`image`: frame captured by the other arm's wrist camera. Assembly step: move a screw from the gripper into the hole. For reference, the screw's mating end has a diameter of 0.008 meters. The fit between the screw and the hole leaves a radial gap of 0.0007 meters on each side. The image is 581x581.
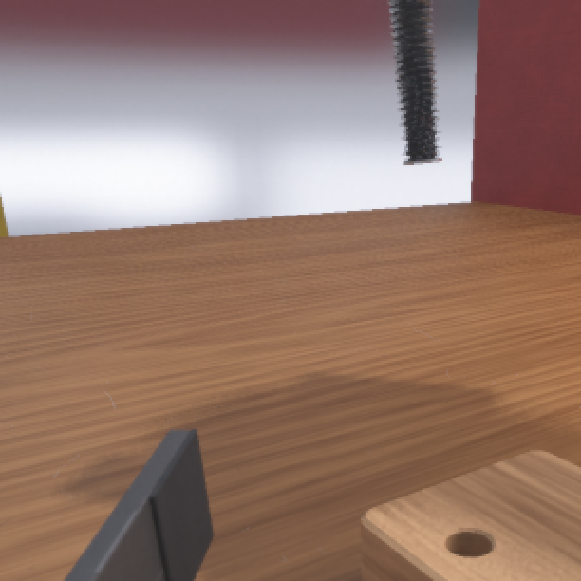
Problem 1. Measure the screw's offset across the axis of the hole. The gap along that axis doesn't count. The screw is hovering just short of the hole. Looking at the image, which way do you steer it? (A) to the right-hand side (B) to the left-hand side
A
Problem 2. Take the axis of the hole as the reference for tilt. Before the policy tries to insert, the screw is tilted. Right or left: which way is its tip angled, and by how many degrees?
Right, 6 degrees
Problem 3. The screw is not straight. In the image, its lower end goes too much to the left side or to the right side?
right
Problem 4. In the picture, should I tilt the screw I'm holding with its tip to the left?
Yes
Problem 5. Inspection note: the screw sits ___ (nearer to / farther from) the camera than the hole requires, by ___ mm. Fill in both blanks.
Farther from, 23 mm
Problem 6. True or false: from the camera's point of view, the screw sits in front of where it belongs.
False
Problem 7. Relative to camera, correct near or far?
Near
